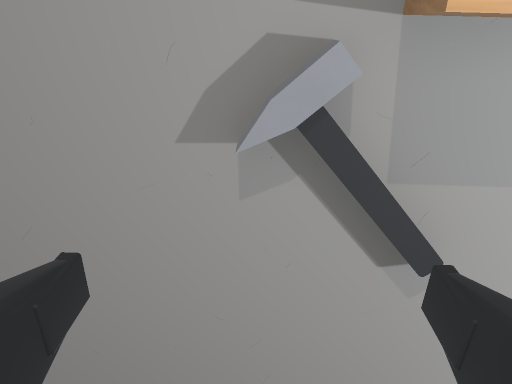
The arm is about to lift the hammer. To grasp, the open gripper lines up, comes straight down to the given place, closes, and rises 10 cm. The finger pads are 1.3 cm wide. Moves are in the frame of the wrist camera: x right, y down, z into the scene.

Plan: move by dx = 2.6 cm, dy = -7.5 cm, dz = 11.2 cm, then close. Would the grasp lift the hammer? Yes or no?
Yes

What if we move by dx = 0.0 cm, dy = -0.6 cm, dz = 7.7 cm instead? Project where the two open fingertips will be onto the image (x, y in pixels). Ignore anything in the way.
[157, 228] and [354, 235]

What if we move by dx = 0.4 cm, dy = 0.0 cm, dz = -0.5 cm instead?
[92, 279] and [448, 291]
